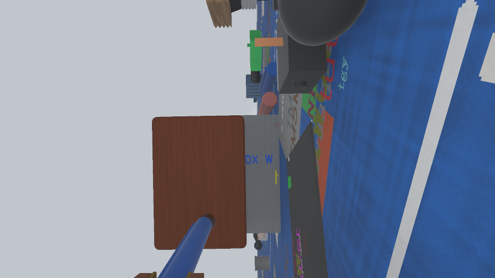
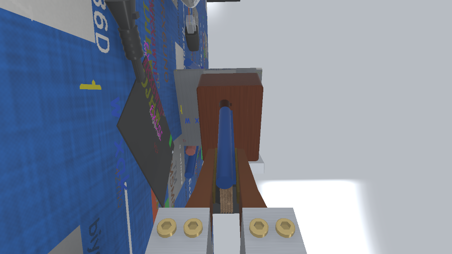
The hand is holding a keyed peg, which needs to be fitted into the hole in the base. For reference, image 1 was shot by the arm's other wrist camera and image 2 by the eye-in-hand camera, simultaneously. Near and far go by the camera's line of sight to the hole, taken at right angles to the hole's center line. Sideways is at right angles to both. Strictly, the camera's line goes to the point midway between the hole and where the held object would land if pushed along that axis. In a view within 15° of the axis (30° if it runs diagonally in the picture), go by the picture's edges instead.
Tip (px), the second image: [225, 111]
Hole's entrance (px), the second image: [224, 104]
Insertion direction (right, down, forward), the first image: [0.00, 0.00, 1.00]
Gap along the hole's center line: 9 mm
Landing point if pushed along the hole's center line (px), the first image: [206, 219]
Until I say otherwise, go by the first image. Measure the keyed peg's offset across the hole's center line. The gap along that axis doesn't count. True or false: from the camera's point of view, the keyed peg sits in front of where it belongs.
True
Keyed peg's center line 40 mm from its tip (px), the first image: [184, 262]
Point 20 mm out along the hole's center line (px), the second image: [224, 116]
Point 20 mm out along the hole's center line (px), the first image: [201, 235]
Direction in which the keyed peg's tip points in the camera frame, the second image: [0.00, -0.52, 0.86]
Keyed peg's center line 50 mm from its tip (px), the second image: [224, 151]
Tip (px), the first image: [203, 225]
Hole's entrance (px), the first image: [207, 221]
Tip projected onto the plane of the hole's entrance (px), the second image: [225, 106]
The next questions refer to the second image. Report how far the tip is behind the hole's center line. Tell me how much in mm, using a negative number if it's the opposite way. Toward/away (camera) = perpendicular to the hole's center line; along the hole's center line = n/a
1
